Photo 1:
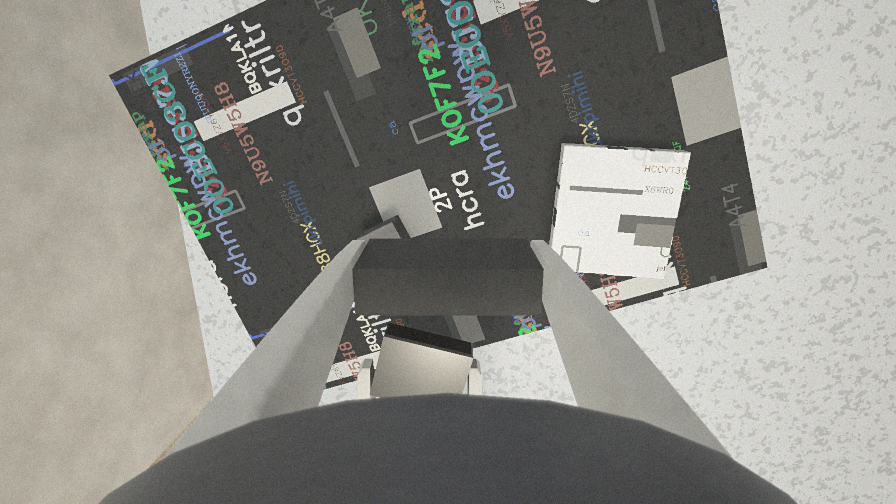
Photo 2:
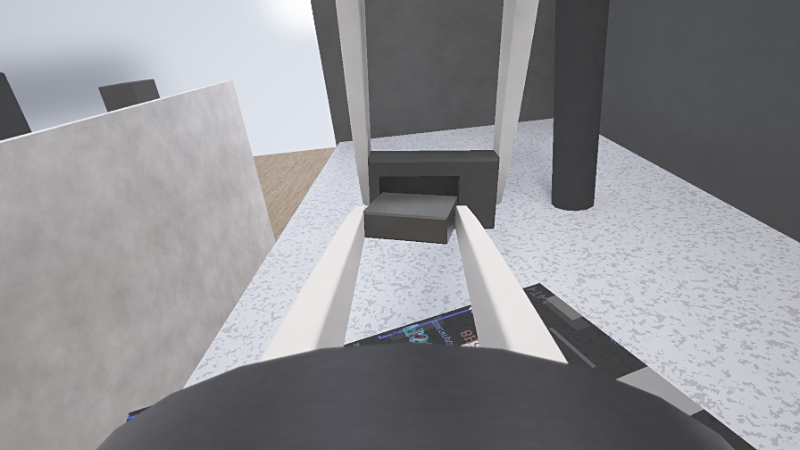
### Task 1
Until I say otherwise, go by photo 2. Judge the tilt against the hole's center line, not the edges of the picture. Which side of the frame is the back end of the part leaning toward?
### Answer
Left
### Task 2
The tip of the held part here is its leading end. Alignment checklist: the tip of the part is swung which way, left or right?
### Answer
right
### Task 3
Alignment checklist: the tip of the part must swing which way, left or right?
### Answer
left
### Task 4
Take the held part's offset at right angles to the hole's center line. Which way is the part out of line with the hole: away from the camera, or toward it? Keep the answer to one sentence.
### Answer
It is out of line away from the camera.
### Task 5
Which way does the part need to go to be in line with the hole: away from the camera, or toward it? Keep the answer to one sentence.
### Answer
It needs to go toward the camera.
